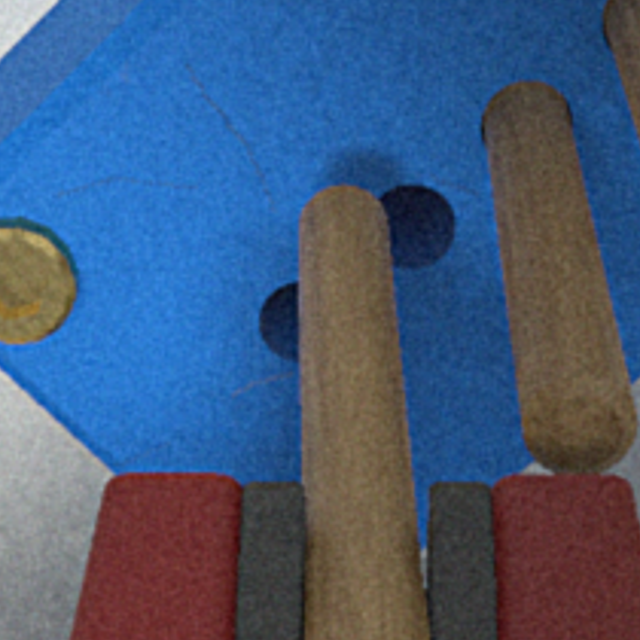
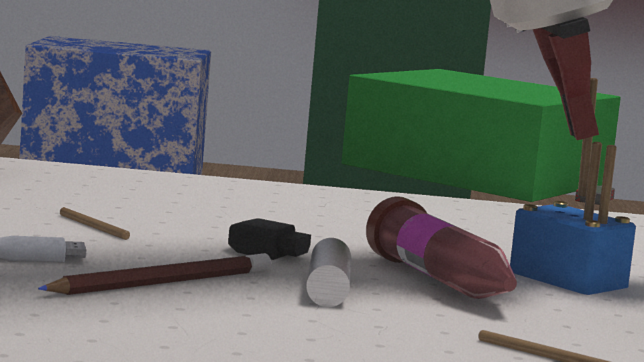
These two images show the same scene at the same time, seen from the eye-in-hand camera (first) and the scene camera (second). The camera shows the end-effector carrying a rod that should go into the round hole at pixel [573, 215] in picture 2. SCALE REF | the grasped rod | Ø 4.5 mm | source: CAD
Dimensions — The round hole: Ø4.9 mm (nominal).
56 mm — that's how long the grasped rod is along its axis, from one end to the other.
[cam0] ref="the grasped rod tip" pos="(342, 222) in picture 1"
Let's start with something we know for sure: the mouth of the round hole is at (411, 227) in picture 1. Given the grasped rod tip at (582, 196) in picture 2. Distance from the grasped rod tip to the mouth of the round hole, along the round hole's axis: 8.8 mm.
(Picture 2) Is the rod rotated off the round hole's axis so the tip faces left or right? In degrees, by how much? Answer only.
1.7° right
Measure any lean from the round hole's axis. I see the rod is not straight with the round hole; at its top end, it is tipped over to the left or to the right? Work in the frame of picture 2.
It is tipped to the left.
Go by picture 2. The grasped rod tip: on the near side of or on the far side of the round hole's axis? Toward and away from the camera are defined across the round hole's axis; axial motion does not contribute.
far side
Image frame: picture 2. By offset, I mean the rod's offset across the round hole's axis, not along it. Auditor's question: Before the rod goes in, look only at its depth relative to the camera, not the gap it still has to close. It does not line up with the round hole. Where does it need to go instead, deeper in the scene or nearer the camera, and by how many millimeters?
Nearer the camera, 4.3 mm
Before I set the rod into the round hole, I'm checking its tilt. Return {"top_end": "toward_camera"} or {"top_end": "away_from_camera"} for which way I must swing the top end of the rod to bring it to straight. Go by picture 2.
{"top_end": "away_from_camera"}
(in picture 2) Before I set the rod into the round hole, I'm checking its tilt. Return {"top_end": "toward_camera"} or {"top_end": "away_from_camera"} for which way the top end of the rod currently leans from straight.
{"top_end": "toward_camera"}
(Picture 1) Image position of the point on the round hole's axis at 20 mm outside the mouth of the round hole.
(417, 384)
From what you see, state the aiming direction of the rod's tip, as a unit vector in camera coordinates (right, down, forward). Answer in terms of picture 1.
[0.00, -0.59, 0.80]
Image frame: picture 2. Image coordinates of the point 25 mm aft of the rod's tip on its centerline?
(587, 144)
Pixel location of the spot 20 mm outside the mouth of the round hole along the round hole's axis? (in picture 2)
(578, 173)
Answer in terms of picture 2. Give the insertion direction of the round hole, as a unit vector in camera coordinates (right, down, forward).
[-0.09, 0.98, 0.18]
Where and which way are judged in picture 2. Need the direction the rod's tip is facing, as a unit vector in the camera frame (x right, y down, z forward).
[-0.05, 0.98, 0.21]
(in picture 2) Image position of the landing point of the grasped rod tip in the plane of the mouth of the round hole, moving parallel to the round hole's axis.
(580, 214)
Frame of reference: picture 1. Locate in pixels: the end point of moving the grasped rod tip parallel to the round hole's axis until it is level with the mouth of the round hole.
(344, 162)
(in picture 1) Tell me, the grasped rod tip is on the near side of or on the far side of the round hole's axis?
near side
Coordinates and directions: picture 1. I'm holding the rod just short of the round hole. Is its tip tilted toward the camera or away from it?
Toward the camera.
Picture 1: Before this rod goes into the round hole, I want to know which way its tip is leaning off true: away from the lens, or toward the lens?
Toward the lens
